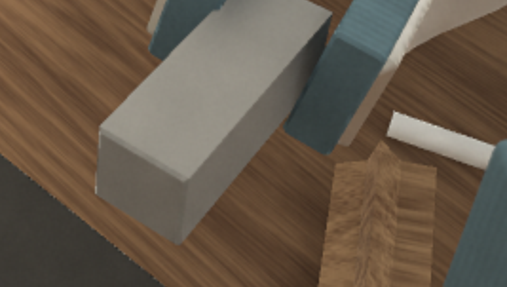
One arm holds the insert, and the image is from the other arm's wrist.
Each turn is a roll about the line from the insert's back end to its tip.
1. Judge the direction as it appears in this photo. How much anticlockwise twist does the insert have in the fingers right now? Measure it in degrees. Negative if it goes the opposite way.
+11
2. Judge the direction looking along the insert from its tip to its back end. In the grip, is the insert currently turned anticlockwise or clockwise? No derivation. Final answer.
Anticlockwise
